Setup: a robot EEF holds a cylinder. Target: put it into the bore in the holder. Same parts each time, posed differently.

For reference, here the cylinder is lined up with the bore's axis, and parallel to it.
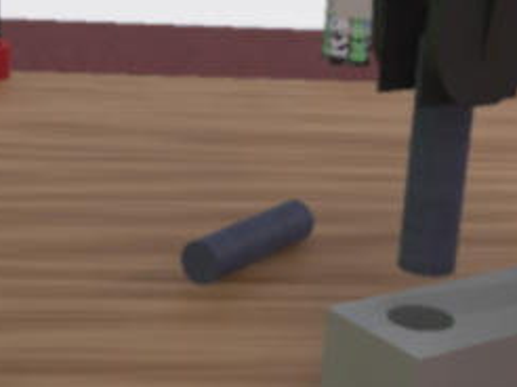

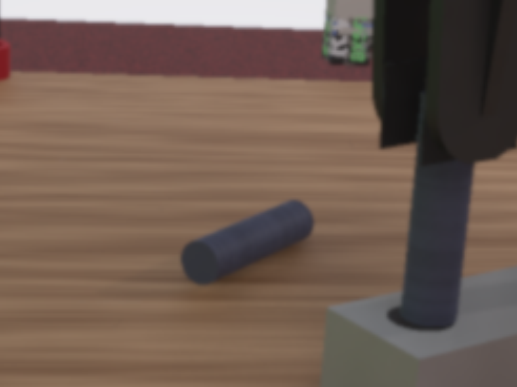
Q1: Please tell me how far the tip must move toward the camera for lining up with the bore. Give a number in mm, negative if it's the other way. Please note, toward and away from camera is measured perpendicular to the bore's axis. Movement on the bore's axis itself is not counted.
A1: 1
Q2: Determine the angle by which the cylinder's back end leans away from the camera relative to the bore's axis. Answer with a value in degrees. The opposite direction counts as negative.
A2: 0
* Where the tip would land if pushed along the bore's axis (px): (428, 316)
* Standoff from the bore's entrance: 0 mm

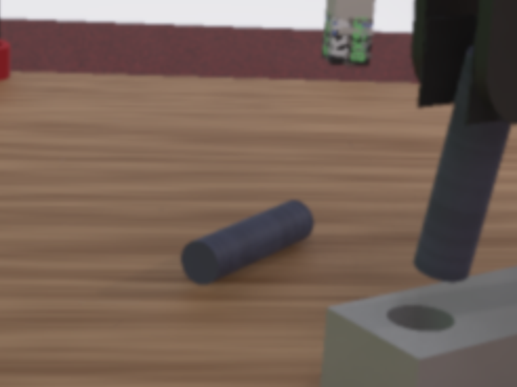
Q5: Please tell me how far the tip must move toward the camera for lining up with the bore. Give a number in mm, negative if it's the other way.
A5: 3
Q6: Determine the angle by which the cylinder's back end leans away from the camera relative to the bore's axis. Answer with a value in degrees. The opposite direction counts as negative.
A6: -8
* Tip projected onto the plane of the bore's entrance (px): (436, 313)
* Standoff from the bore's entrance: 9 mm

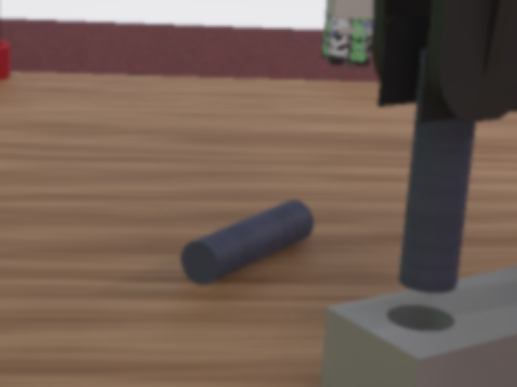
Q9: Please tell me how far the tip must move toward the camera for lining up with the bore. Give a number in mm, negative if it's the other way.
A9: -4
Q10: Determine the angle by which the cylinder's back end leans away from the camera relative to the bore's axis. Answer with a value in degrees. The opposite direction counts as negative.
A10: 0
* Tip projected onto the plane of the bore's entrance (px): (422, 326)
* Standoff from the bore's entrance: 8 mm

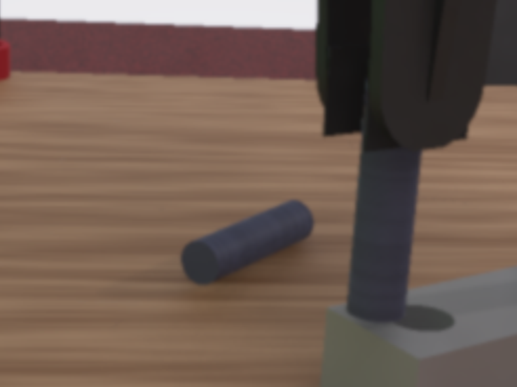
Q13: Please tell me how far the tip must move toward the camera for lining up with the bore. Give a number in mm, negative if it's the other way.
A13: -8
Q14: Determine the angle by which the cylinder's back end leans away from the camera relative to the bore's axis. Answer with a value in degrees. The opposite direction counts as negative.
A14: 0
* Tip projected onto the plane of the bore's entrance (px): (373, 330)
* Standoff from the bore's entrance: 4 mm
